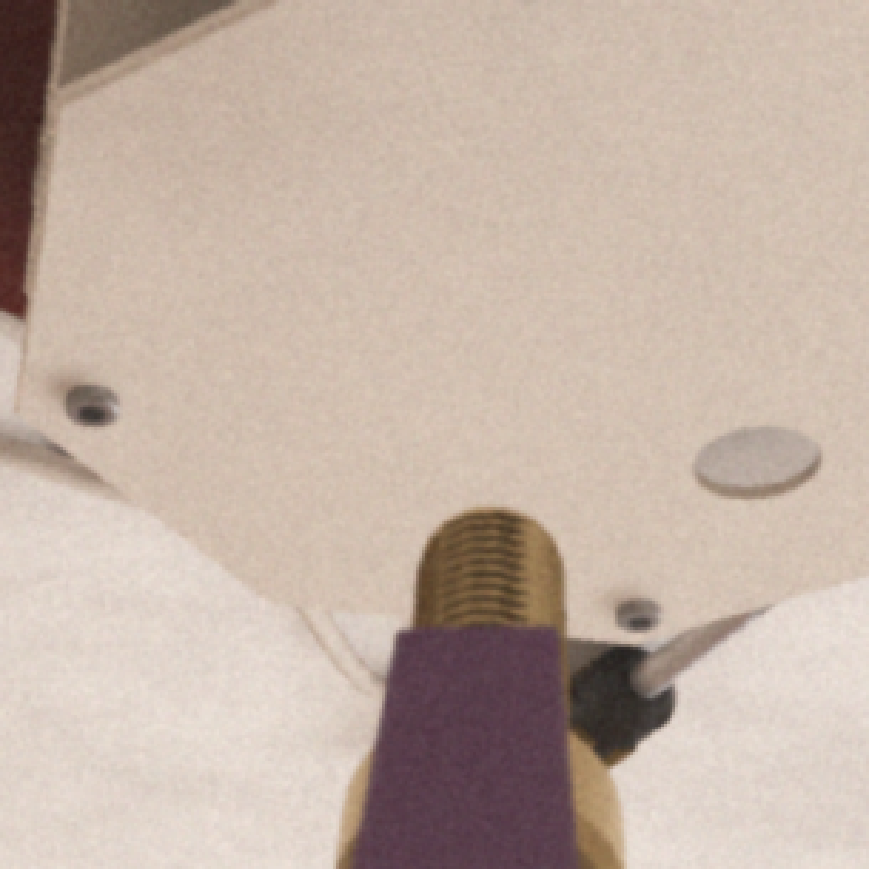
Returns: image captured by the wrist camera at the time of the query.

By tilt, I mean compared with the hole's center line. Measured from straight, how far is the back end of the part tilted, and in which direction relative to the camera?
31°, toward the camera
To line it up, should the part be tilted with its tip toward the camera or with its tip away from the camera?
Tilt it 31° with its tip toward the camera.
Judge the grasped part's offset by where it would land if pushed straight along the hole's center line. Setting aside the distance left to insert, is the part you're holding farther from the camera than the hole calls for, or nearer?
Nearer
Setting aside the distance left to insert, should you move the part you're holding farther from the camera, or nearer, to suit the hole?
Farther
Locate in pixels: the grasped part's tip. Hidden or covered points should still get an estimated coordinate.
(491, 569)
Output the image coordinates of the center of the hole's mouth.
(756, 463)
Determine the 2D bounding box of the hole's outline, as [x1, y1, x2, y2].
[692, 426, 821, 499]
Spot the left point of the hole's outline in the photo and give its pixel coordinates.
(692, 469)
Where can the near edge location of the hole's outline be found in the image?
(757, 426)
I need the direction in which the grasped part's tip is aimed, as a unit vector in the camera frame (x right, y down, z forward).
[0.05, -0.52, 0.85]
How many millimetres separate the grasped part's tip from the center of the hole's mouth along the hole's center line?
26.1 mm
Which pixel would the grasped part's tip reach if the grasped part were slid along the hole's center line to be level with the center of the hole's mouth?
(481, 308)
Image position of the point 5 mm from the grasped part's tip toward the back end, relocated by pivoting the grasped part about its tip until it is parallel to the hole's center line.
(493, 623)
